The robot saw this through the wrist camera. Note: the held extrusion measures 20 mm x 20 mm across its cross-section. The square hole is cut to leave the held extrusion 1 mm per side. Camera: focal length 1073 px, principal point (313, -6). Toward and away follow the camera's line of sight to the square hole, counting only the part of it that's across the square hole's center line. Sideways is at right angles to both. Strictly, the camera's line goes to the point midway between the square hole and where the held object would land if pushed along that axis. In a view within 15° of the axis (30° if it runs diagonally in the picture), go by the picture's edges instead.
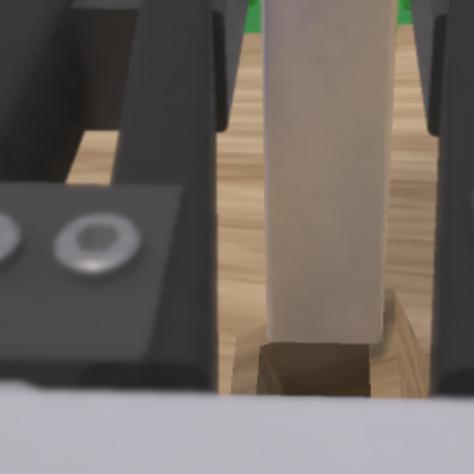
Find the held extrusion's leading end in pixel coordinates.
(324, 302)
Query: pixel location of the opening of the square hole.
(312, 376)
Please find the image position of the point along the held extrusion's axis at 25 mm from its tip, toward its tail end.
(326, 189)
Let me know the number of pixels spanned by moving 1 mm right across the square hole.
5.7
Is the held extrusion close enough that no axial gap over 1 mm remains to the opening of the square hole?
no
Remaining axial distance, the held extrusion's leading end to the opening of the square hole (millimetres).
9.7 mm
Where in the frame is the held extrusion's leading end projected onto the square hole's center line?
(291, 339)
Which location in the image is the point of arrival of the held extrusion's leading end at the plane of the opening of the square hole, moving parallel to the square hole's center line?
(344, 339)
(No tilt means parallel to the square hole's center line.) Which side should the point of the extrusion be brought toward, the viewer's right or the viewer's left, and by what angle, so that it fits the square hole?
The viewer's right, 21°
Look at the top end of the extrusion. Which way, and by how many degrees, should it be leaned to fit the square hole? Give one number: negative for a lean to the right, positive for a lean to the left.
+21°
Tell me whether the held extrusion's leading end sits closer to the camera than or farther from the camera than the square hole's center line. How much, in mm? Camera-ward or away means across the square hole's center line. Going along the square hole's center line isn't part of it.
4.0 mm farther
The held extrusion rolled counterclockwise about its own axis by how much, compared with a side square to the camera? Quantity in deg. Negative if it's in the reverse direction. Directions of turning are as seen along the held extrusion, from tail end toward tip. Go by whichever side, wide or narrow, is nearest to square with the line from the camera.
0
